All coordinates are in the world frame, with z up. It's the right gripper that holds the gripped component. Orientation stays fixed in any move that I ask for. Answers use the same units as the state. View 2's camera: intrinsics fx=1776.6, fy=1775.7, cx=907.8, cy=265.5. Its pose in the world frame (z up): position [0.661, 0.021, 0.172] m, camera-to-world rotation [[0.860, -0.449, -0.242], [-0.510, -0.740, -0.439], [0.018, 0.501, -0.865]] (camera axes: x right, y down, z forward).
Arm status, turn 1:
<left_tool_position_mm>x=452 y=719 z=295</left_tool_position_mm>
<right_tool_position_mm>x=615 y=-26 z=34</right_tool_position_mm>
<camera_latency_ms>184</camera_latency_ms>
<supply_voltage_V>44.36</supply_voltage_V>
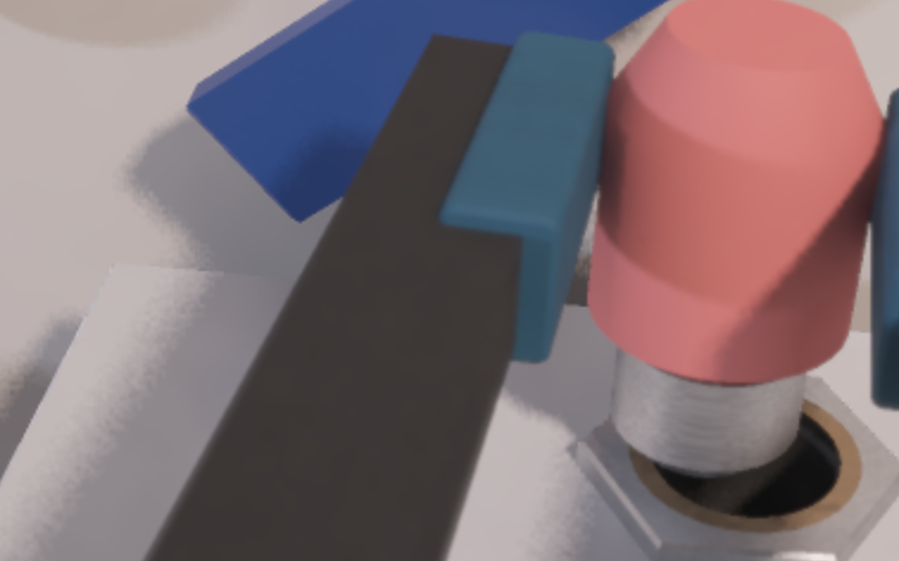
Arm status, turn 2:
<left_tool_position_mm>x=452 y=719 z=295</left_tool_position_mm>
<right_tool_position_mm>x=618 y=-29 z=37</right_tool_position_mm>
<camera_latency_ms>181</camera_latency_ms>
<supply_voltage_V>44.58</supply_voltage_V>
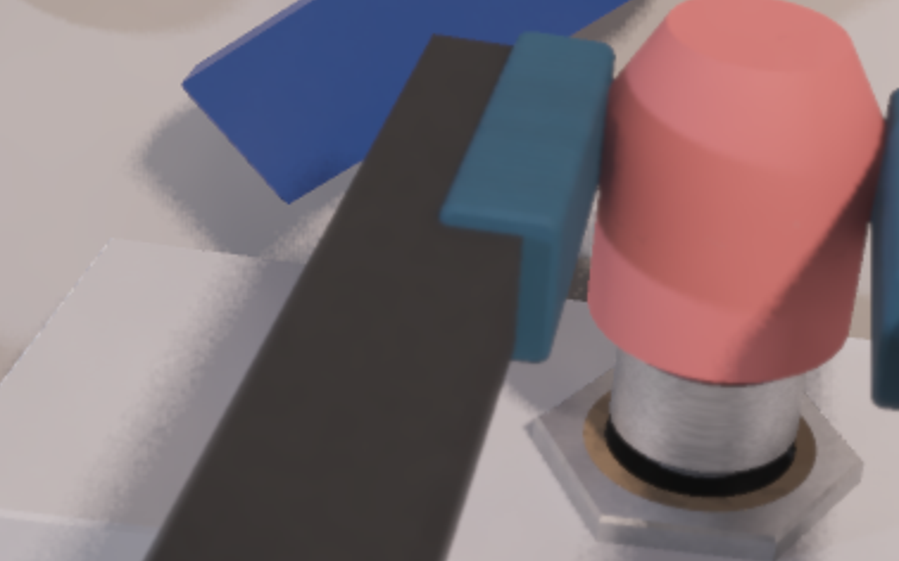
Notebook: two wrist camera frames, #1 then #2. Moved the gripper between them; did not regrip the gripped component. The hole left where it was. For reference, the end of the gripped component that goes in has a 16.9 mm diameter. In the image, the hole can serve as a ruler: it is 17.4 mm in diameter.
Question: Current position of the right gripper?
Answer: x=618 y=-29 z=37
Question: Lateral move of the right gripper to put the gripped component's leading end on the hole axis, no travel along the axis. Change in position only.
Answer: x=0 y=0 z=0
